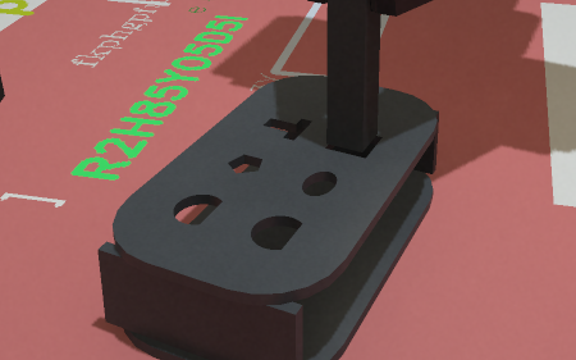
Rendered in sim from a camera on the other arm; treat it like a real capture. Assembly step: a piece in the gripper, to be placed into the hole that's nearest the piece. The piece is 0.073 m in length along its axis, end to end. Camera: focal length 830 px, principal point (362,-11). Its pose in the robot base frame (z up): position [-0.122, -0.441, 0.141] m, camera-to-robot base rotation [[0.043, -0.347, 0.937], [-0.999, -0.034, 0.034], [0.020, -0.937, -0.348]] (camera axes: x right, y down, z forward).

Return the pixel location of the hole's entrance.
(354,142)
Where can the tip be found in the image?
(352,138)
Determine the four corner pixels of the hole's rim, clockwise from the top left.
(343,128), (382,137), (365,158), (324,148)
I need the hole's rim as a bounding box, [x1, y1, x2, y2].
[324, 128, 382, 158]
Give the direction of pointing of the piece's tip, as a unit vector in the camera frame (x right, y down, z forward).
[-0.02, 0.94, 0.35]
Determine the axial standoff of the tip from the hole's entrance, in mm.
1.4 mm
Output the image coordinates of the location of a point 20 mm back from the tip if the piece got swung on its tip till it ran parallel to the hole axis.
(353,70)
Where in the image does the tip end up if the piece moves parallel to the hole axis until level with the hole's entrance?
(352,143)
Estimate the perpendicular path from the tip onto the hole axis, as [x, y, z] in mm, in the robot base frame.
[0.5, -0.5, 0.0]
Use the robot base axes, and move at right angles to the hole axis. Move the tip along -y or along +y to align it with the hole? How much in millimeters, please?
-y, 0.5 mm
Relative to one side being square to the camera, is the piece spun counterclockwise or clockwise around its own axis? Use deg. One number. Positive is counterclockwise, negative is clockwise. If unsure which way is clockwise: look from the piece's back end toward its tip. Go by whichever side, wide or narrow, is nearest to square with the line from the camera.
-23
